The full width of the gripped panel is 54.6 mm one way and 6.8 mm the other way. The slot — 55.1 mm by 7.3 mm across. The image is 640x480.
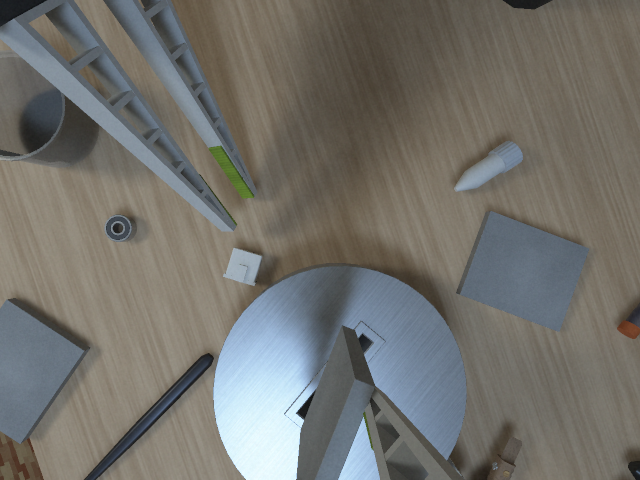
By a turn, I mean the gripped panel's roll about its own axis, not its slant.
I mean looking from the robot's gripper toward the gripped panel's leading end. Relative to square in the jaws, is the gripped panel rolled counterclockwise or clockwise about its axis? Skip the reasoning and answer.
Counterclockwise
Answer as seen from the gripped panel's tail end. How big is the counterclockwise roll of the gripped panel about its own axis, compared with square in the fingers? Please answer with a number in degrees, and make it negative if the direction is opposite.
19
